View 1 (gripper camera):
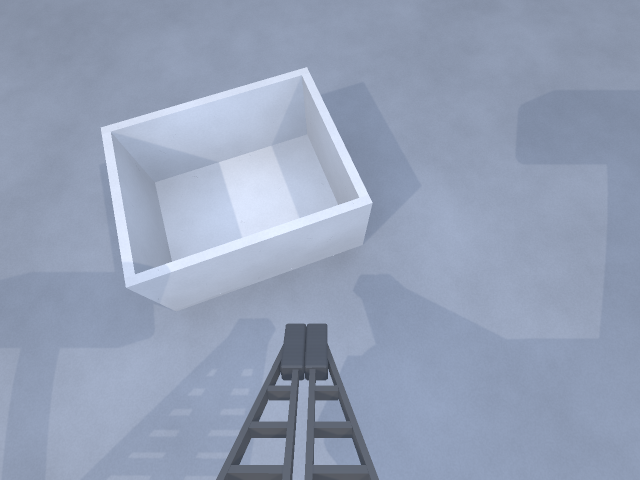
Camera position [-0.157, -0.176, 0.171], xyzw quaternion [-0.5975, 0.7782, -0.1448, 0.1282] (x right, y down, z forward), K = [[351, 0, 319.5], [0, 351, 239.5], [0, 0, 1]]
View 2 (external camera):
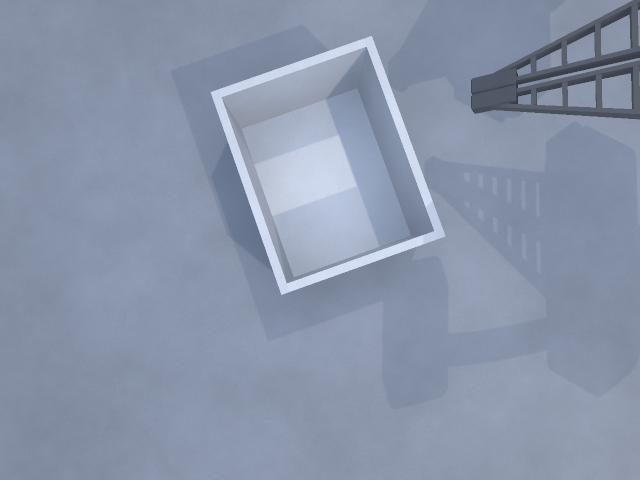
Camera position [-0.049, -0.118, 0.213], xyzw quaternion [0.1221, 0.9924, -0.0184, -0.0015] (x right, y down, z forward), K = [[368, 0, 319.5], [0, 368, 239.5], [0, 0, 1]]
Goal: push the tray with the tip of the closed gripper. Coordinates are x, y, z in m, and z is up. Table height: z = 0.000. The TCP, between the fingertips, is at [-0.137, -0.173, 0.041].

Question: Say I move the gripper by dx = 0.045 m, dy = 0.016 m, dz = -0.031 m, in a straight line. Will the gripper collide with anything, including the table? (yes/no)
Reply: yes

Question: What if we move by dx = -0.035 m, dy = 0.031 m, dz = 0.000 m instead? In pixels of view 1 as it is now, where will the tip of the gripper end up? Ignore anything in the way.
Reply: [238, 464]

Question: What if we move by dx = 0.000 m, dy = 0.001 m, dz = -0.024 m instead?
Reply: [307, 338]
